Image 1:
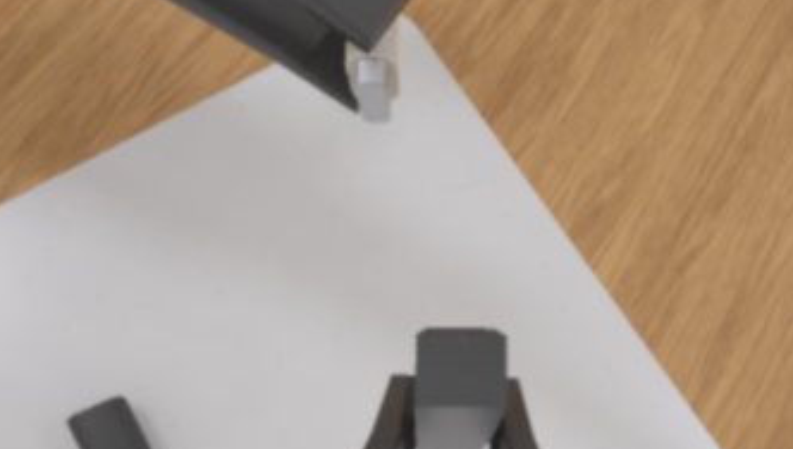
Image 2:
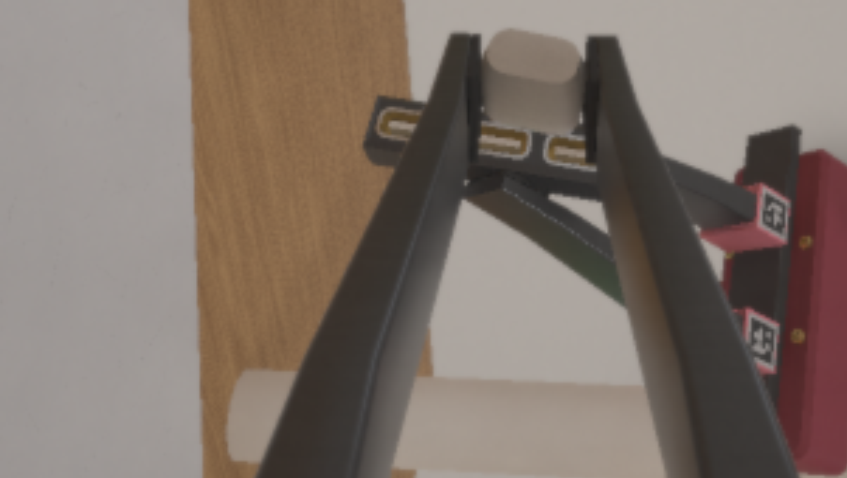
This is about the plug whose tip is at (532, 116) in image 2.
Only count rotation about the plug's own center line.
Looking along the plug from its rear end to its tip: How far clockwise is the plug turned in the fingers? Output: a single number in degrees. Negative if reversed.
12
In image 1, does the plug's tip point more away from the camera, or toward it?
Toward
